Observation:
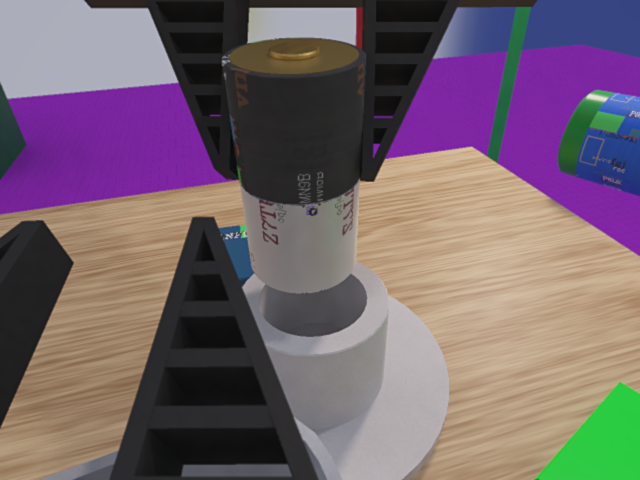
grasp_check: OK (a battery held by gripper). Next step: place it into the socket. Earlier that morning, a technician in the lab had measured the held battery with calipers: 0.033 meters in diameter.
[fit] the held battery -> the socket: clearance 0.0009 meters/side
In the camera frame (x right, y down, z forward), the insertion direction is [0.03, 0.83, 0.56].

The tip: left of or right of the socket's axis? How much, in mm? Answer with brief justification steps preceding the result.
Tip at [303, 257], socket at [312, 296]
Gap along the axis ≈ 12.2 mm
Pushed straight in, it lands at [305, 287]
Its miss has a component of 7.0 px left
Scale that way ≈ 3.07 px/mm
Offset = 7.0 / 3.07 = 2.3 mm
So: left, 2.3 mm
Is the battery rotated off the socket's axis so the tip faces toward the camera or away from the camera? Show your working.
If it were straight, the battery would be seen about 54° from end-on
It's seen about 50° from end-on
Its upper end leans 54 - 50 = 4° toward the camera, so its tip points away from the camera
So: away
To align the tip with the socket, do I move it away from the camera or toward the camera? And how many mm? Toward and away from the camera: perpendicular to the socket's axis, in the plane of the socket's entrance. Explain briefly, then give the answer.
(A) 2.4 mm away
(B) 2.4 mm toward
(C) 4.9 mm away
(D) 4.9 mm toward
Tip at [303, 257], socket at [312, 296]
Gap along the axis ≈ 12.2 mm
Pushed straight in, it lands at [305, 287]
Its miss has a component of 9.9 px away from the camera
Scale that way ≈ 2.01 px/mm
Offset = 9.9 / 2.01 = 4.9 mm
So: D
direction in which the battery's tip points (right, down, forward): [0.01, 0.79, 0.61]
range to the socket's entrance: 14.2 cm
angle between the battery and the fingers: 43°
